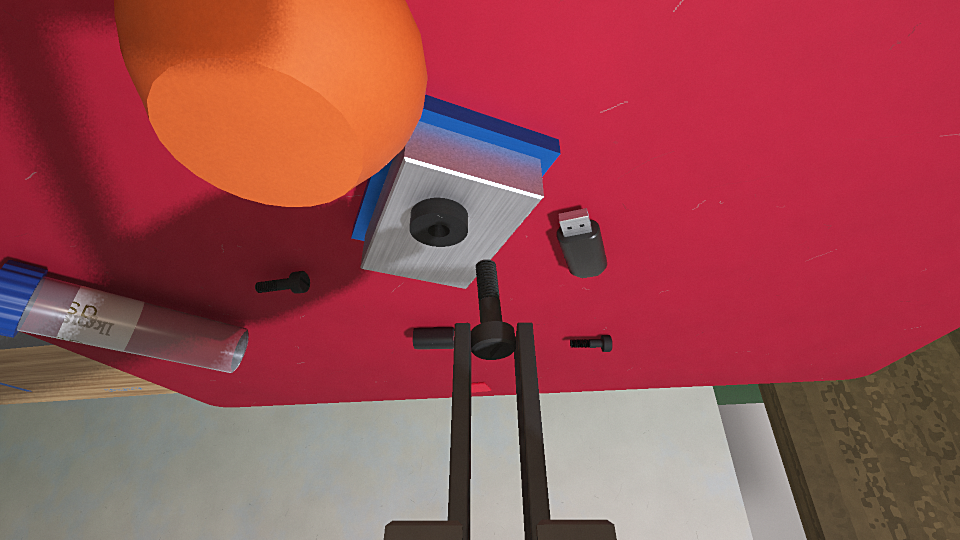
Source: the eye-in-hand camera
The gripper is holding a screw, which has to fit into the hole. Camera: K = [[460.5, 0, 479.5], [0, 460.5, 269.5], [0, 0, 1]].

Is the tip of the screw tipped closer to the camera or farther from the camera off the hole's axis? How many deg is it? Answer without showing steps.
6° farther
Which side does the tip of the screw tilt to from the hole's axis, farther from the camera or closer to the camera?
farther
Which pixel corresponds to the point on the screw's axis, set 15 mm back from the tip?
(490, 310)
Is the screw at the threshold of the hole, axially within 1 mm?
no
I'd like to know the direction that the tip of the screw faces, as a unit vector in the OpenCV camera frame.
[-0.07, -0.80, 0.59]
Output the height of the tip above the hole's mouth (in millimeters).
22.9
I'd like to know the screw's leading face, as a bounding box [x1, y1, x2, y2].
[475, 258, 495, 271]
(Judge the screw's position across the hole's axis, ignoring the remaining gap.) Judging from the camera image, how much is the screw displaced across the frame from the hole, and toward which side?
14.8 mm toward the right
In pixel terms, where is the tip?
(485, 265)
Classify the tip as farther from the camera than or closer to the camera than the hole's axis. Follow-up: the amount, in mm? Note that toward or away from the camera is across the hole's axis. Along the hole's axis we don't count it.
16.2 mm closer
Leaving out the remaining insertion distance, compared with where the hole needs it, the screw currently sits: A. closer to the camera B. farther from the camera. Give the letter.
A
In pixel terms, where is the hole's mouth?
(438, 230)
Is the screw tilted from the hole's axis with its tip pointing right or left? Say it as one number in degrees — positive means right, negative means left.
-3
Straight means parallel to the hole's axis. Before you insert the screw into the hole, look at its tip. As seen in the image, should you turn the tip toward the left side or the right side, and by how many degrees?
The right side, 3 degrees
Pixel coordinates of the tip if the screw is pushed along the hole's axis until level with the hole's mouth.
(484, 201)
